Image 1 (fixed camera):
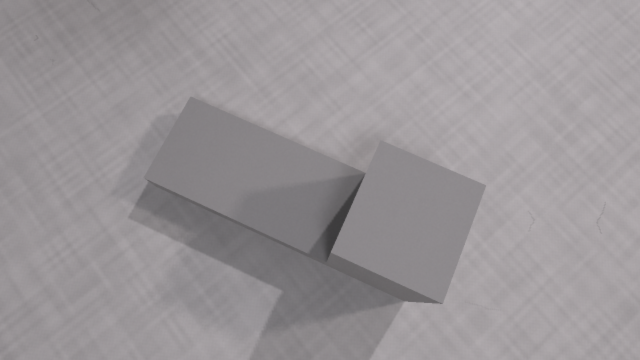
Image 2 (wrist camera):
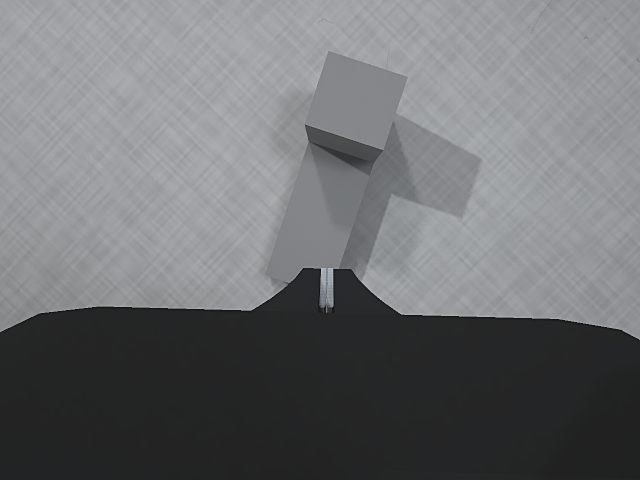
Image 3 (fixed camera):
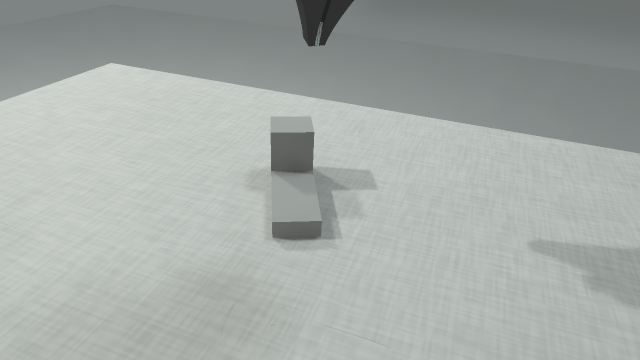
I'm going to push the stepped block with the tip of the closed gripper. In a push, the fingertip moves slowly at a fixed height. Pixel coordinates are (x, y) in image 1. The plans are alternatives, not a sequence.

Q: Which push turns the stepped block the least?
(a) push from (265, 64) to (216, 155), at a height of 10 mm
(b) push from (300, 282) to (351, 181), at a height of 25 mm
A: (b)

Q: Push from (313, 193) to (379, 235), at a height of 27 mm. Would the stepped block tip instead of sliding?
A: No.

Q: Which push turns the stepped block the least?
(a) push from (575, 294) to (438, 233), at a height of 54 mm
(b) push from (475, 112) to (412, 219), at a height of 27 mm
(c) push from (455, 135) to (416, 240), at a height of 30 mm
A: (a)
